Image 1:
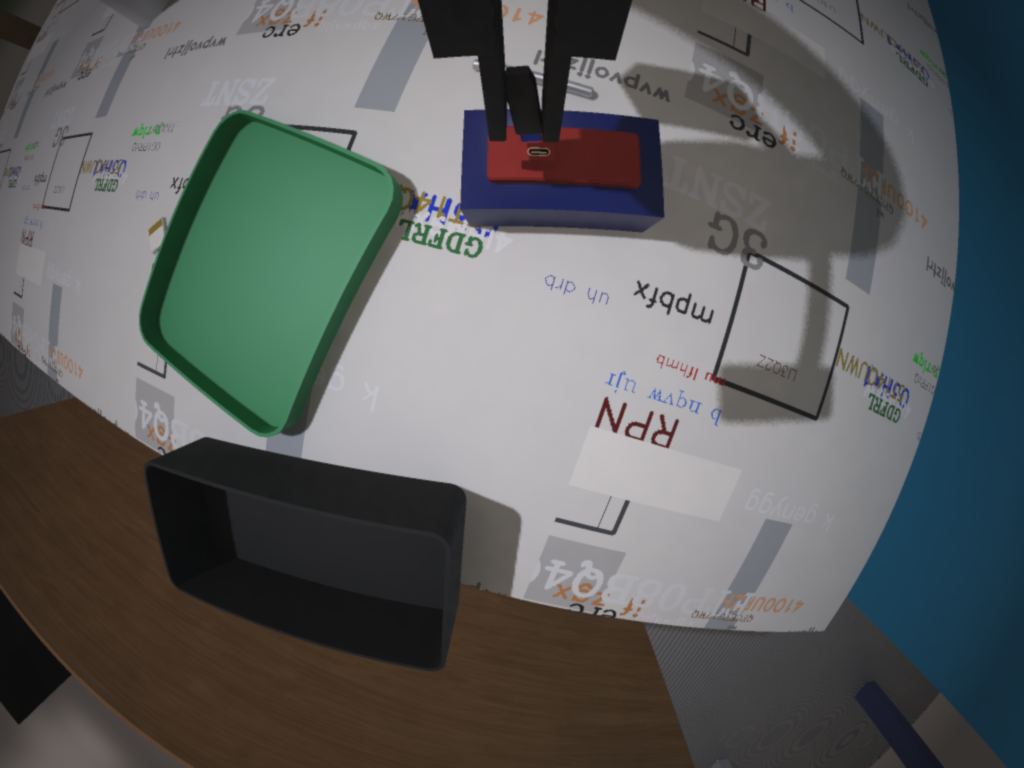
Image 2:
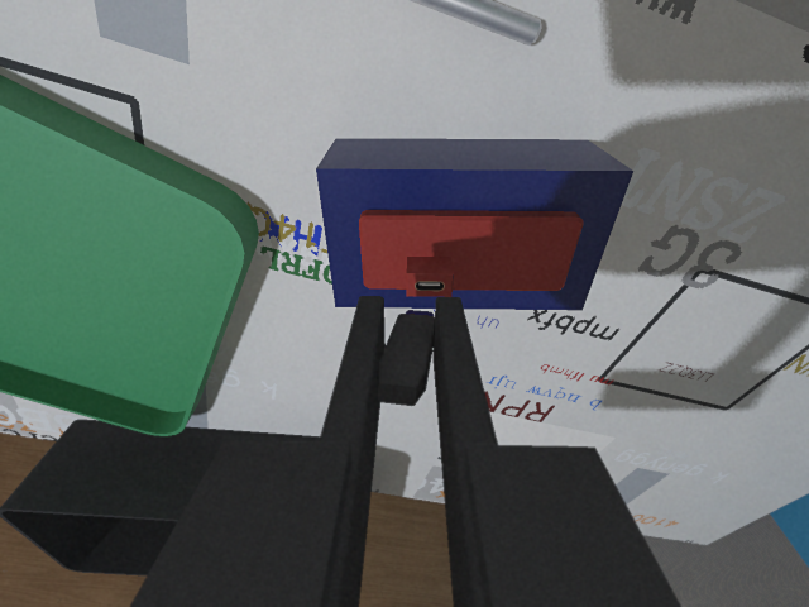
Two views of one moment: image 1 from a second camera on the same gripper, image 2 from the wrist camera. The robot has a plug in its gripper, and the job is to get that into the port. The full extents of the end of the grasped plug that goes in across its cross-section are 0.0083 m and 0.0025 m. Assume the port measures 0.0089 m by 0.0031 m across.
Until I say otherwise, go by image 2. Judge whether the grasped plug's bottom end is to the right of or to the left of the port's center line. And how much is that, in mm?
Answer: 3.4 mm left
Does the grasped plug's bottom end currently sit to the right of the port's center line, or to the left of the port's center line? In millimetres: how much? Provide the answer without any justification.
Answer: 3.4 mm left
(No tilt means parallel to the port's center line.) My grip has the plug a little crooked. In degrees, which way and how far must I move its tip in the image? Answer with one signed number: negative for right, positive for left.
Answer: 6.8°
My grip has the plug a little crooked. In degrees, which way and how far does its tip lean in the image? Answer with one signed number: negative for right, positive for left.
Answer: -6.8°
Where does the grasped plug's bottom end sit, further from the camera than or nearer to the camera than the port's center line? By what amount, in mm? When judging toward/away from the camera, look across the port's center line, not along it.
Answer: 0.2 mm further
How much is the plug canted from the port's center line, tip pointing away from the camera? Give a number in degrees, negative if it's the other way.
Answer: 14.9
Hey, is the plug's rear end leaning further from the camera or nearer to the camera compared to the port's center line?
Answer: Nearer
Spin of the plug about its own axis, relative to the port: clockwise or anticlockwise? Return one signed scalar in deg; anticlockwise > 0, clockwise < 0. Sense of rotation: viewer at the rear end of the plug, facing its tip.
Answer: 0.0
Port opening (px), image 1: (538, 151)
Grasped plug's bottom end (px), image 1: (531, 139)
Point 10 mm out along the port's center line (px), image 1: (539, 142)
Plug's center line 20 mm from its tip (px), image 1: (524, 106)
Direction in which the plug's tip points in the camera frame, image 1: [0.16, 0.09, 0.98]
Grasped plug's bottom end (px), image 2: (419, 314)
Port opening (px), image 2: (429, 286)
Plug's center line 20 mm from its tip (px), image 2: (410, 348)
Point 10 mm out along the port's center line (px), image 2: (430, 305)
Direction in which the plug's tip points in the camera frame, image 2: [0.15, -0.38, 0.91]
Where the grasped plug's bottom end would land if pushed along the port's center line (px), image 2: (419, 287)
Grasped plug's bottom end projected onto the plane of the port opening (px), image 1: (530, 152)
